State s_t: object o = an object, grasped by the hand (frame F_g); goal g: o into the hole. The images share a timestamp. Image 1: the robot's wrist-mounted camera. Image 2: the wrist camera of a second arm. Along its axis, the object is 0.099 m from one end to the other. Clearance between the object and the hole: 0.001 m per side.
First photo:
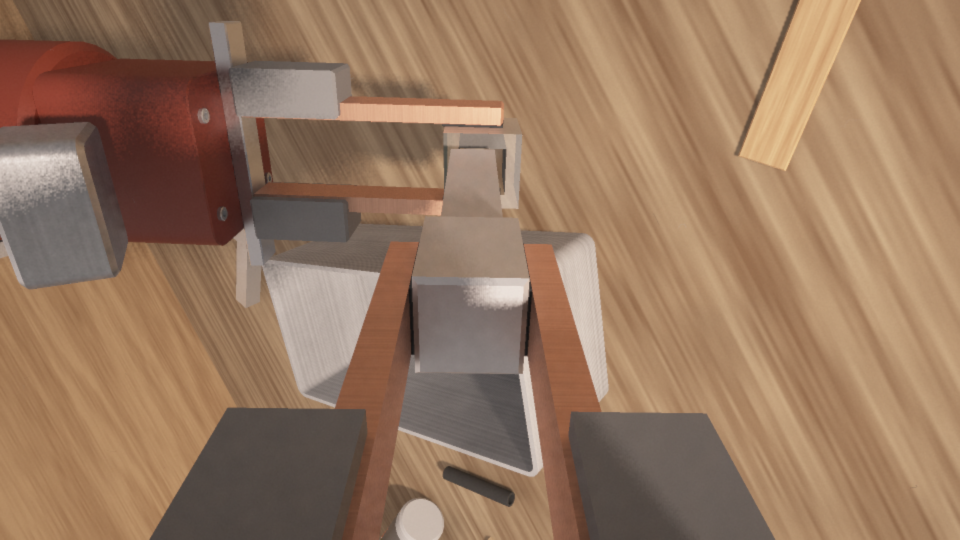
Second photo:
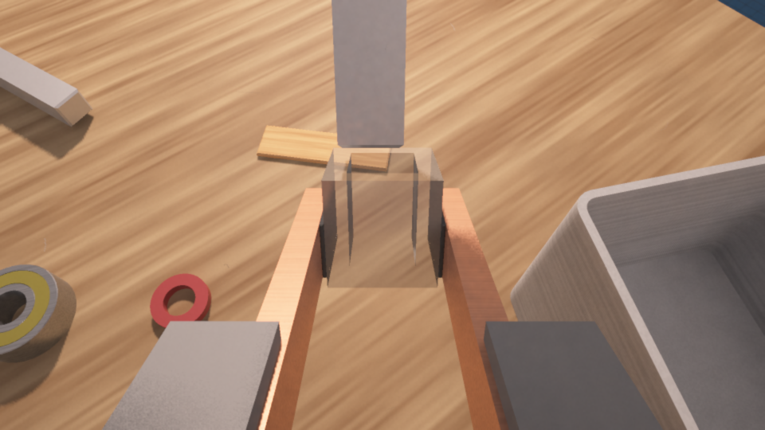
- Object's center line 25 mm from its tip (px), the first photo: [472, 194]

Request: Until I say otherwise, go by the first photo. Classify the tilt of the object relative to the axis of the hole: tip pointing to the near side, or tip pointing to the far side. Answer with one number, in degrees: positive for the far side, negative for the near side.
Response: 0
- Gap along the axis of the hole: 6.1 mm
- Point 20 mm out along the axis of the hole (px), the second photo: [382, 76]
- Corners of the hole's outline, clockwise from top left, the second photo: [351, 153], [413, 153], [418, 173], [346, 173]
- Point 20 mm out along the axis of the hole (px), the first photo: [482, 190]
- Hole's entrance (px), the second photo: [382, 162]
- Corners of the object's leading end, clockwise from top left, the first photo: [453, 150], [491, 151], [490, 187], [453, 187]
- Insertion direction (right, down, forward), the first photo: [-0.01, -0.44, 0.90]
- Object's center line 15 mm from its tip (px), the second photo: [370, 72]
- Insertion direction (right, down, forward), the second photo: [0.00, 0.92, 0.40]
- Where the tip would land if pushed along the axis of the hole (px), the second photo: [371, 166]

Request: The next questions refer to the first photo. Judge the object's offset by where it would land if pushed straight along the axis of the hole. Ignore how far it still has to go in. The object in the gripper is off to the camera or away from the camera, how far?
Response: To the camera, 2.6 mm.

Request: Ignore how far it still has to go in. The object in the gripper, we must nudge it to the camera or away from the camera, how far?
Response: Away from the camera, 2.6 mm.
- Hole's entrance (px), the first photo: [482, 171]
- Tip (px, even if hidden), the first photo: [472, 169]

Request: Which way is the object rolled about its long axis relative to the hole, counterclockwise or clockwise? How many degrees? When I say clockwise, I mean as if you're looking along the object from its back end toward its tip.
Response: 0°

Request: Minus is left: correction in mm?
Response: 3.2 mm

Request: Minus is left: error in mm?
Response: -3.2 mm

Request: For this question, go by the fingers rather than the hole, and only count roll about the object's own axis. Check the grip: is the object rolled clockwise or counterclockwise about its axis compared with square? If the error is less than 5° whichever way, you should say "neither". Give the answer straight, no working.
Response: neither
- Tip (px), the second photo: [371, 140]
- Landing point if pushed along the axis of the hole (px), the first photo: [472, 164]

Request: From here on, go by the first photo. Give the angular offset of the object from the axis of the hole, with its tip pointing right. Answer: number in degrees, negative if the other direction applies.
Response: 0
